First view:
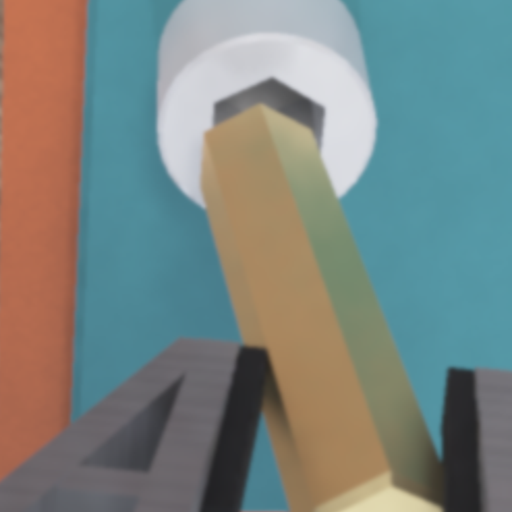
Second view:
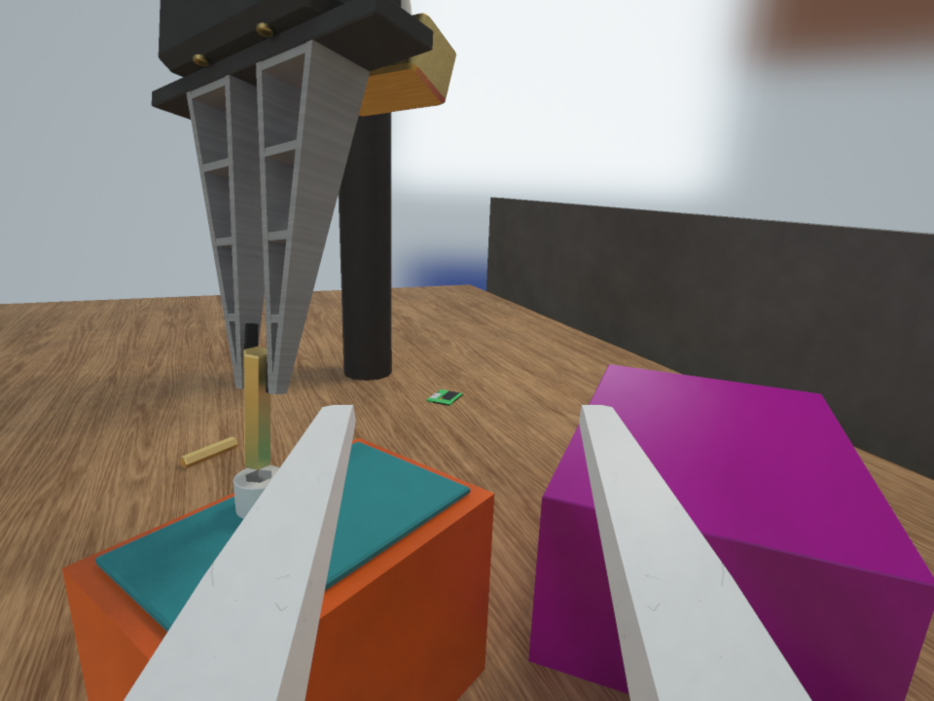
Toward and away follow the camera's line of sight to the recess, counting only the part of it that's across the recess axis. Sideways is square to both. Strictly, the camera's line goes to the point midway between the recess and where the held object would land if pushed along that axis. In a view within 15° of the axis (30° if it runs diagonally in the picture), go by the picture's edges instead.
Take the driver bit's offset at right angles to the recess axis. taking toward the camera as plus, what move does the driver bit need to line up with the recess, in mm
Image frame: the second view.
+1.3 mm

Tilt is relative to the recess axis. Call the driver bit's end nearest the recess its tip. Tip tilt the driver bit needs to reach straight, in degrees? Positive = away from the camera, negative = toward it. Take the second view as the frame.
-7°

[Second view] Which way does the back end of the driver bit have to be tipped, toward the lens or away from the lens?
Away from the lens

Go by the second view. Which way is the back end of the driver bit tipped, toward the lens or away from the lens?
Toward the lens

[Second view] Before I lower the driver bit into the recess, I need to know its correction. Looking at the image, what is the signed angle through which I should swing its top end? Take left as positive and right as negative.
4°
